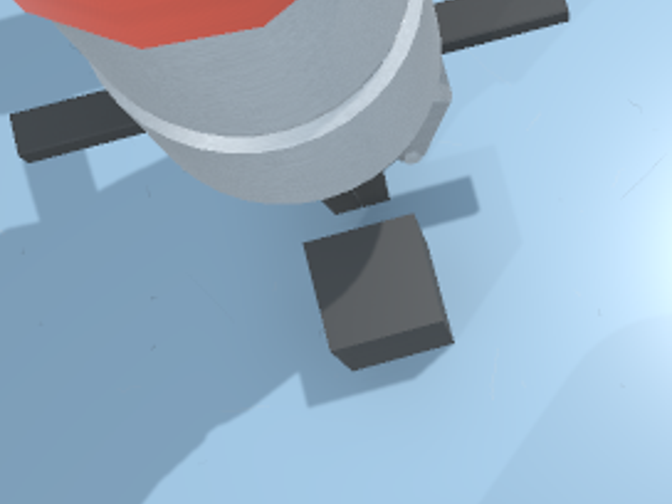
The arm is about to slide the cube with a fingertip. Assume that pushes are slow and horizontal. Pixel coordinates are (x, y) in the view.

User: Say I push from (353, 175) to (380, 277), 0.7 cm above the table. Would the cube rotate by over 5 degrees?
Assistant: No
